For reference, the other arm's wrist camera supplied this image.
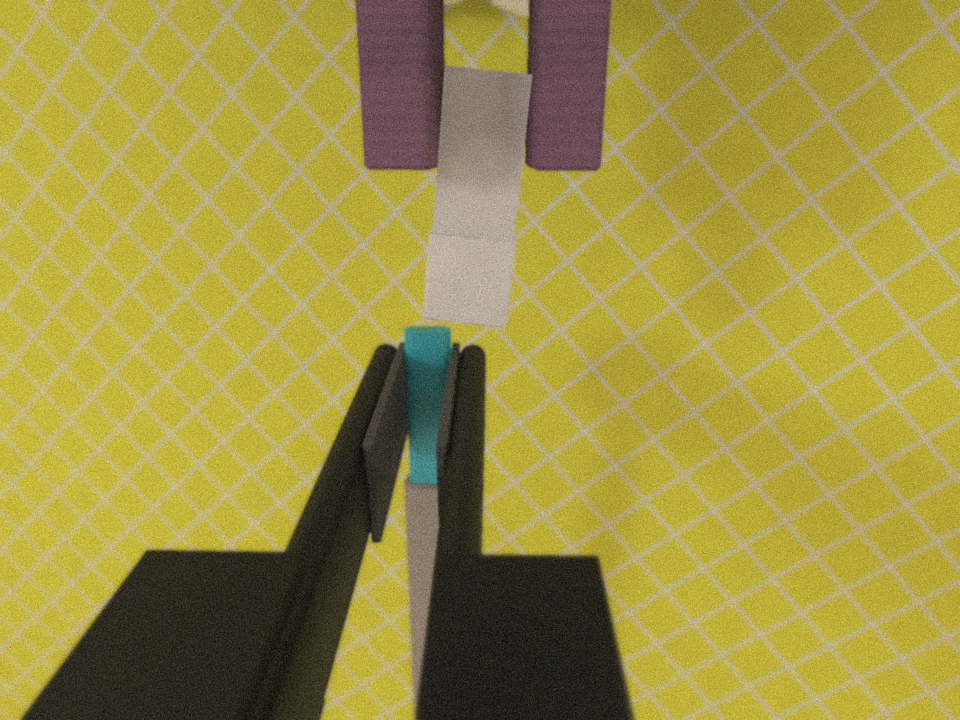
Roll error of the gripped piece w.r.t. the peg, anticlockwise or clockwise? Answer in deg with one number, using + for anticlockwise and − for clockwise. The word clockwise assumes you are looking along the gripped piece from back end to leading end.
-2
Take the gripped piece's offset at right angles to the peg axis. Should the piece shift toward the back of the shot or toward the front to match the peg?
Toward the back
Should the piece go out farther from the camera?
Yes
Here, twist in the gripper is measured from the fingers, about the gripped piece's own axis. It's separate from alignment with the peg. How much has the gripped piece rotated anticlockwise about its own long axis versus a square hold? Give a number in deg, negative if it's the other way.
-2
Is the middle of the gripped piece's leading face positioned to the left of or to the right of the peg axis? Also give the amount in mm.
right, 6.2 mm
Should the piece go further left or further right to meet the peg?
left
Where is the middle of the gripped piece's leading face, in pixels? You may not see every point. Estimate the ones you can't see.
[466, 317]
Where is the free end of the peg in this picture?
[427, 329]
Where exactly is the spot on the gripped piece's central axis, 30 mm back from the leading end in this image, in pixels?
[486, 99]
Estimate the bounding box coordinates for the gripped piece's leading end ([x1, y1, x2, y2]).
[422, 306, 507, 328]
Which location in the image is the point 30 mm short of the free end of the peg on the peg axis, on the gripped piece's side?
[422, 143]
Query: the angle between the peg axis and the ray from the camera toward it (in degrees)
74°
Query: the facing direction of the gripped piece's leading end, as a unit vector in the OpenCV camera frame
[-0.10, 0.94, 0.32]
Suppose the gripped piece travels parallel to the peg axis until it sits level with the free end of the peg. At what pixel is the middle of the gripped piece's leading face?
[466, 351]
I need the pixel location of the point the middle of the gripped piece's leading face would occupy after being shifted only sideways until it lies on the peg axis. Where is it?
[426, 297]
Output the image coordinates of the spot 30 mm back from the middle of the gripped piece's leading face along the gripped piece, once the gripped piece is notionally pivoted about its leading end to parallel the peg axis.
[465, 98]
